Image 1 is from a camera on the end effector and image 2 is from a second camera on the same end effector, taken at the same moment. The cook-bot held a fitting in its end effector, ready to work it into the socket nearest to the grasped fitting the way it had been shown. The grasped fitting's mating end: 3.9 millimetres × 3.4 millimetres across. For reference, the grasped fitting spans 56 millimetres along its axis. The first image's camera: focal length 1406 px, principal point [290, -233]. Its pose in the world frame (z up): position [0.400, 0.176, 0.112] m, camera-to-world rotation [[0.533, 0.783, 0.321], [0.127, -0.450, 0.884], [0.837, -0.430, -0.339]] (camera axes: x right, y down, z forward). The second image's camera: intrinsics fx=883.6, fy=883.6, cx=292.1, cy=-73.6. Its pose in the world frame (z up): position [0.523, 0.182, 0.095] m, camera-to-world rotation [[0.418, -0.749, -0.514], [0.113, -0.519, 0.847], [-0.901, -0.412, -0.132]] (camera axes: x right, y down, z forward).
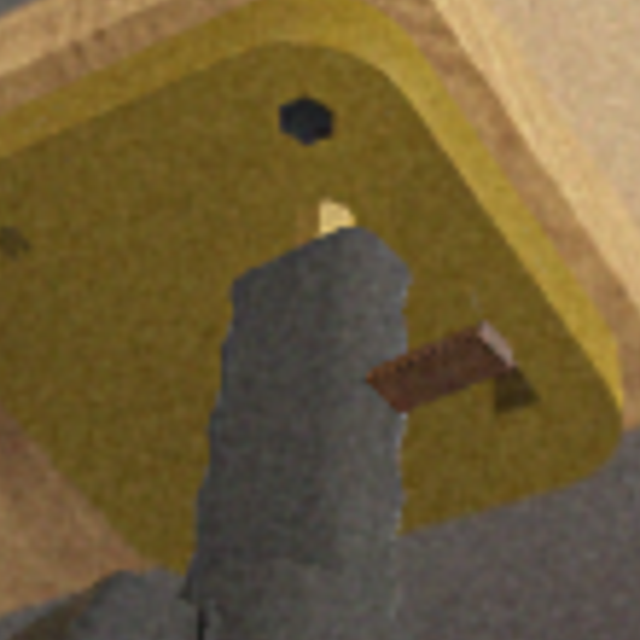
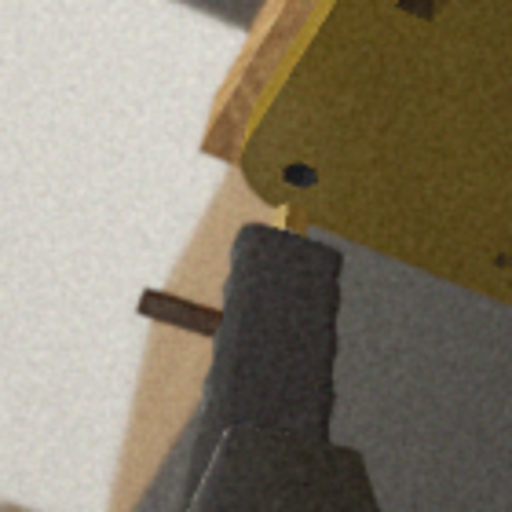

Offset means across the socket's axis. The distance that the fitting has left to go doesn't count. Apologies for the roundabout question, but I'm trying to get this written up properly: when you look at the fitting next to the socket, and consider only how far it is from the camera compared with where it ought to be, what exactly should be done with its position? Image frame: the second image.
Move it farther from the camera

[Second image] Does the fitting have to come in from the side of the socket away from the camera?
No

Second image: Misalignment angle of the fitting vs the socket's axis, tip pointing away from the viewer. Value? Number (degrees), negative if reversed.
4
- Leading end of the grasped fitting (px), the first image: [326, 220]
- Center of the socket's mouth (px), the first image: [306, 120]
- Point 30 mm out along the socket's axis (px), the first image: [229, 510]
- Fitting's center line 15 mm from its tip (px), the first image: [305, 425]
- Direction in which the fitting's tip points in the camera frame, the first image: [0.10, -0.48, 0.87]
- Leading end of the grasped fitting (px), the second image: [291, 214]
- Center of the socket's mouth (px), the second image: [300, 175]
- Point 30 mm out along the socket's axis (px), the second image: [258, 449]
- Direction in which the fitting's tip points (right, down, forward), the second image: [0.10, -0.48, 0.87]
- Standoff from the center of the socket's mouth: 8 mm
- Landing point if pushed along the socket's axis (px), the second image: [300, 158]
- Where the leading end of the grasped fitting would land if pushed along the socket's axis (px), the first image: [339, 140]

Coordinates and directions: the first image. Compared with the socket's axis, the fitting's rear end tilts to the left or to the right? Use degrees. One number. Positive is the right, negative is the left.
3
